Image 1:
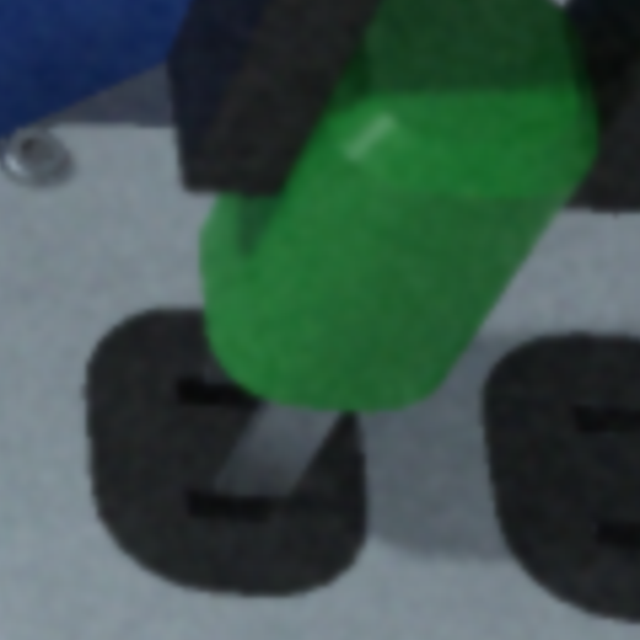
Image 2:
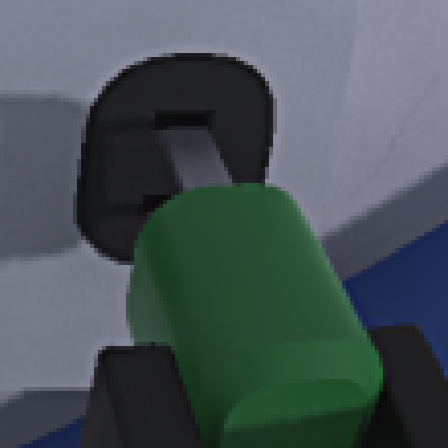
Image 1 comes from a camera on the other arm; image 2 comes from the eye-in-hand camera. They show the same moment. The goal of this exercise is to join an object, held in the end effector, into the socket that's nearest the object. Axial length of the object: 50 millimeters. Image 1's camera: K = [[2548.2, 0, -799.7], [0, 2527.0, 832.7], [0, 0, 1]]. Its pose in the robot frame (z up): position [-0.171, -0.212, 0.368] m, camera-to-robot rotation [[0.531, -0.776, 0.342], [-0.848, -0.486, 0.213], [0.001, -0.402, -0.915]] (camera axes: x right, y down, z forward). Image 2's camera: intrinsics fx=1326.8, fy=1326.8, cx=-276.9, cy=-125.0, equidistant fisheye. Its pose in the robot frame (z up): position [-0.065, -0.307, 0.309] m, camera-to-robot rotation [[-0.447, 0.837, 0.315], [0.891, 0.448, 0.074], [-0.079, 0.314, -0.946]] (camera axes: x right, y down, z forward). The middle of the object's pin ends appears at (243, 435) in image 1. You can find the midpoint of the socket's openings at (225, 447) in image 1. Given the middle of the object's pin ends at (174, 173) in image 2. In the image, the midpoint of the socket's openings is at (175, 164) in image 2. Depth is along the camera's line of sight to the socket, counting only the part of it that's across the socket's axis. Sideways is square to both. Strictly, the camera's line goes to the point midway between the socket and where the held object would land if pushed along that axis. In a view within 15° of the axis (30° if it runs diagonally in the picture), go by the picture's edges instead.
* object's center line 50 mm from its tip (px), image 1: (465, 52)
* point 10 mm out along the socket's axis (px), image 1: (266, 388)
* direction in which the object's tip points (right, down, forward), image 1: [0.02, 0.45, 0.89]
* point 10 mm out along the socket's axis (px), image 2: (193, 205)
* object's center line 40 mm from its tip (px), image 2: (259, 381)
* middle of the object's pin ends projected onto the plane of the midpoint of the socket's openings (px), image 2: (170, 164)
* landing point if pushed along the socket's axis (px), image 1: (234, 448)
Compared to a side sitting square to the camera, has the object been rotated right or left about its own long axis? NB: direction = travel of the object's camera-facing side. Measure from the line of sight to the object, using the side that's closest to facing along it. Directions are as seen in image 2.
right
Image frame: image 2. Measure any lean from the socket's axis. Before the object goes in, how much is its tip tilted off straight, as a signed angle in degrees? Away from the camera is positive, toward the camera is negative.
-3.4°
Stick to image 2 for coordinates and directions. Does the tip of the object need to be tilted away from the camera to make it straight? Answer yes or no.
yes
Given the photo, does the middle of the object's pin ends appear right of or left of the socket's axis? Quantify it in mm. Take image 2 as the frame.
left, 1 mm
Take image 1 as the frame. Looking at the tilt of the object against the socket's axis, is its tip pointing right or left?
right
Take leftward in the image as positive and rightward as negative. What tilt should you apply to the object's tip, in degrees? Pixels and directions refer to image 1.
3.0°
